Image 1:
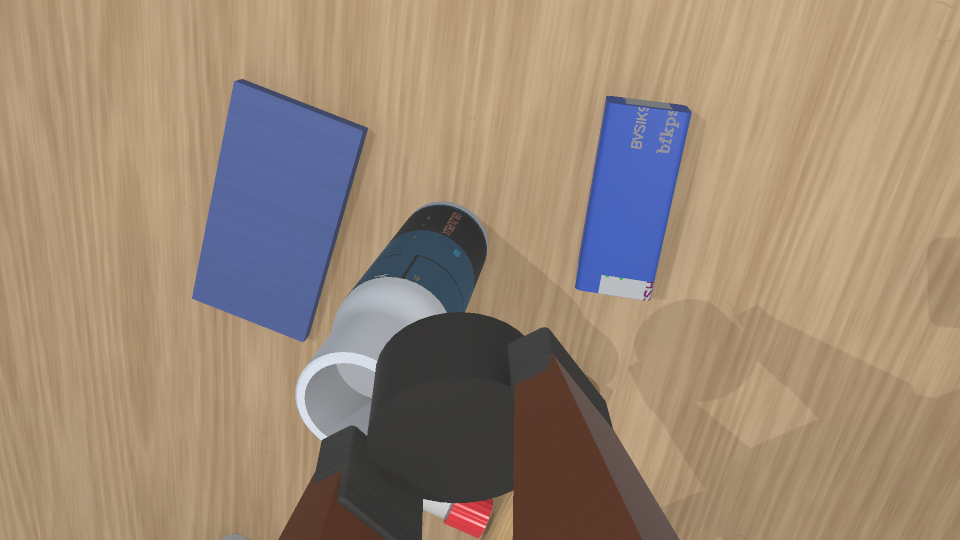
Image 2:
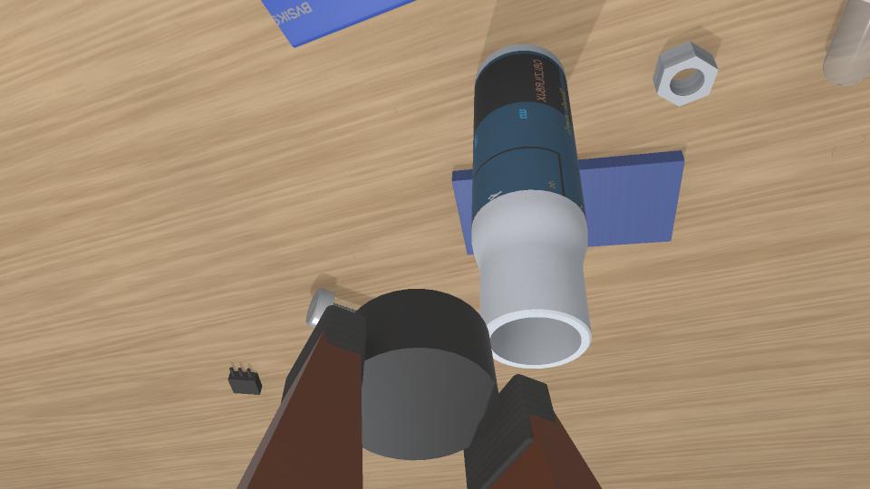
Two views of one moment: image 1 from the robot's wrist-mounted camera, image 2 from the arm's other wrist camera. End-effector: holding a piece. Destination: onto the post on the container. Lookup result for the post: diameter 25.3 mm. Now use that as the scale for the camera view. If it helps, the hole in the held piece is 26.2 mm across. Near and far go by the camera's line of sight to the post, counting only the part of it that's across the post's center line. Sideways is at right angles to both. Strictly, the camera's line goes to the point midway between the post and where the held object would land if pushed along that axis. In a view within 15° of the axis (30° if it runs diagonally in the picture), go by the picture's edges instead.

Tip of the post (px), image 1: (351, 406)
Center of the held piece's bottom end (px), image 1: (458, 376)
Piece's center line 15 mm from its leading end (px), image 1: (459, 440)
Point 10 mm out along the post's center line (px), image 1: (335, 435)
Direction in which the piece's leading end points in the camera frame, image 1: [-0.03, -0.56, 0.83]
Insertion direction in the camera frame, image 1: [0.15, -0.37, 0.92]
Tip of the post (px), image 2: (535, 342)
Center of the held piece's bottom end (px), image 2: (415, 345)
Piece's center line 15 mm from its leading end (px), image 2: (416, 404)
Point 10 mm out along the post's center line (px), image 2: (537, 382)
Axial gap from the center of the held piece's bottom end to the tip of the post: 10.5 mm
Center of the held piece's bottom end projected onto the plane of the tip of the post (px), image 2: (419, 302)
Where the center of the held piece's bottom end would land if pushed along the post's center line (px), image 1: (468, 347)

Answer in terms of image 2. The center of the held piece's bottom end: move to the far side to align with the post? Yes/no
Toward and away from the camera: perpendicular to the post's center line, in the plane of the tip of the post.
Yes

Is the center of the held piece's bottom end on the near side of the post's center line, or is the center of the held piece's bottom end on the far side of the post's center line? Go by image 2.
Near side

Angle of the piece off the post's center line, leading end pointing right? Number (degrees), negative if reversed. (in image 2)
-6

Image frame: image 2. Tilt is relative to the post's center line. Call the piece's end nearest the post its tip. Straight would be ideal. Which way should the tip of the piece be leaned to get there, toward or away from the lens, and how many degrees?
Toward the lens, 15°

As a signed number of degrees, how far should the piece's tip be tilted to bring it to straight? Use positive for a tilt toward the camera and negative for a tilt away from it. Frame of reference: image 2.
+15°

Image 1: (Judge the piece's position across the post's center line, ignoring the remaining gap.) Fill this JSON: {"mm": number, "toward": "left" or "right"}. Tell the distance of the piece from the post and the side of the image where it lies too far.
{"mm": 16.3, "toward": "right"}

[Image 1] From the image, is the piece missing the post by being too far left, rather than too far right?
No
